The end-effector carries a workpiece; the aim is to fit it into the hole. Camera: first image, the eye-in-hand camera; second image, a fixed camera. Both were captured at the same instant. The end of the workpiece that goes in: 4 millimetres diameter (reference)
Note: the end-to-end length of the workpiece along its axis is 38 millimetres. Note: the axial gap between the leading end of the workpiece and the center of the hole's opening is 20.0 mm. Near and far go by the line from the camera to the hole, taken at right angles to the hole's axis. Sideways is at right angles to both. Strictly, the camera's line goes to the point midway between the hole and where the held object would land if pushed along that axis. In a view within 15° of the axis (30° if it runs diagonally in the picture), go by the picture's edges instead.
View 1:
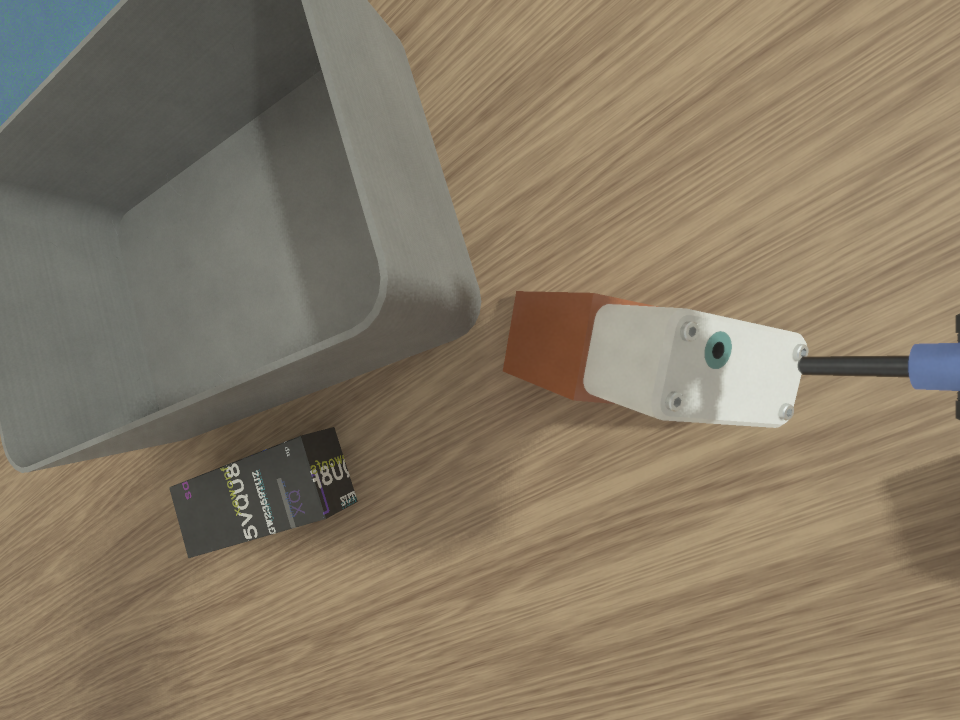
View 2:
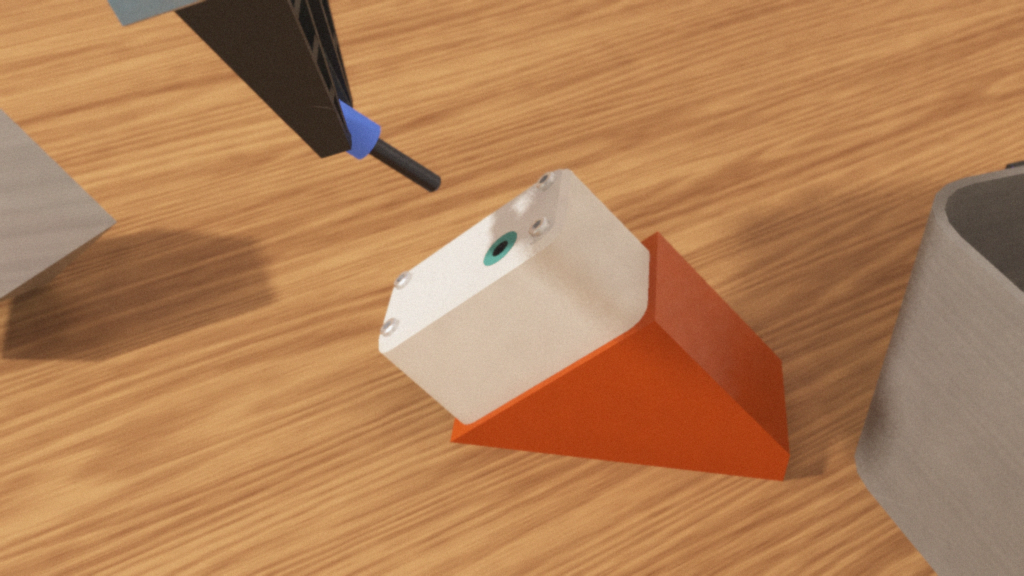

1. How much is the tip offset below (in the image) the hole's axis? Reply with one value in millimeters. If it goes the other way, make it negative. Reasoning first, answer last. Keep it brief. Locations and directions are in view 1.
Tip at (800, 365), hole at (718, 350)
Gap along the axis ≈ 20.0 mm
Pushed straight in, it lands at (717, 352)
Its miss has a component of 2.4 px toward the bottom of the picture
Scale that way ≈ 3.9 px/mm
Offset = 2.4 / 3.9 = 0.6 mm
=> 0.6
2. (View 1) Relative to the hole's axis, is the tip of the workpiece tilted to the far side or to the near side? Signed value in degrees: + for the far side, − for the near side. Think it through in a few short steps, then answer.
If it were straight, the workpiece would be seen about 61° from end-on
It's seen about 68° from end-on
Its tail end leans 68 - 61 = 7° to the far side, so its tip points to the near side
=> -7
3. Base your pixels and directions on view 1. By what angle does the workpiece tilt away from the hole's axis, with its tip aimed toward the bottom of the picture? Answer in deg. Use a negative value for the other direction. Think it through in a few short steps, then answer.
Tip at (800, 365)
20 mm back along its center line: (932, 366)
If it were straight, that would be at (923, 385)
The difference has a component of 19.8 px toward the top of the picture
At about 5.8 px/mm, that's 19.8 / 5.8 = 3.4 mm
Its tail end leans asin(3.4 / 20) = 10° that way, so its tip points toward the bottom of the picture
=> 10
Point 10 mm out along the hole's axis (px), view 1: (756, 356)
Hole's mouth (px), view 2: (500, 248)
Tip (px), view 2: (437, 185)
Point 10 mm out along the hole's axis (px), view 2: (468, 218)
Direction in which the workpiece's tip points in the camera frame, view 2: [0.75, 0.46, 0.47]
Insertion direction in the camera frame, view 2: [0.66, 0.63, 0.40]
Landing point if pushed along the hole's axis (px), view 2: (500, 246)
